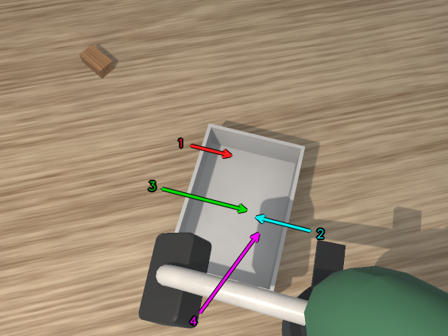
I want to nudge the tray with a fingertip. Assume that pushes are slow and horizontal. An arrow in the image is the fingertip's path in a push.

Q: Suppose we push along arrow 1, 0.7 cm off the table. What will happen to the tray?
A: It slides, and turns clockwise by about 15° (seen from above).
